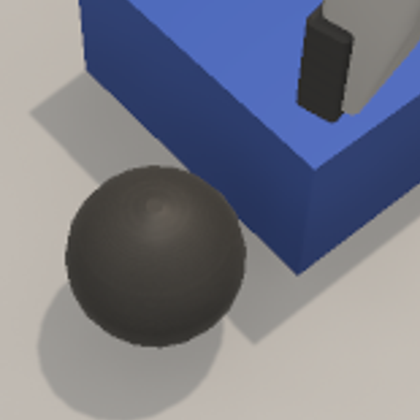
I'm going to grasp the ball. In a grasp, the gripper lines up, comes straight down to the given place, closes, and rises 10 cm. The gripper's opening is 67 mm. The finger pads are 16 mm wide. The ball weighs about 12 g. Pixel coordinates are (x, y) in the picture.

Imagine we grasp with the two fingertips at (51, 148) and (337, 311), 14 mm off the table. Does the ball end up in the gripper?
Yes.
